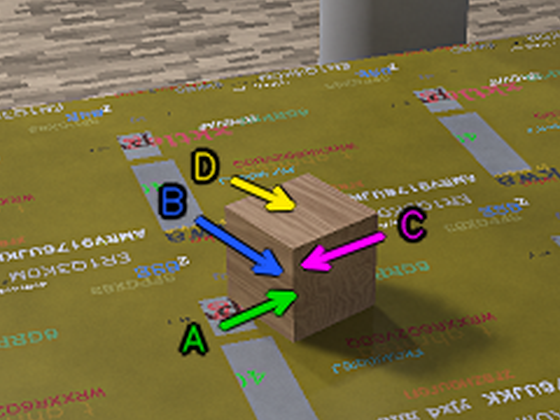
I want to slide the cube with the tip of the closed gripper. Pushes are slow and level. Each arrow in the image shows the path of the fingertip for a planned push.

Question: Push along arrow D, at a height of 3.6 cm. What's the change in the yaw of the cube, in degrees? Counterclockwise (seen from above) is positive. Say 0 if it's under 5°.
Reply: -14

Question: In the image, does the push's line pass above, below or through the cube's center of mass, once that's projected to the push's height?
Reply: Above it
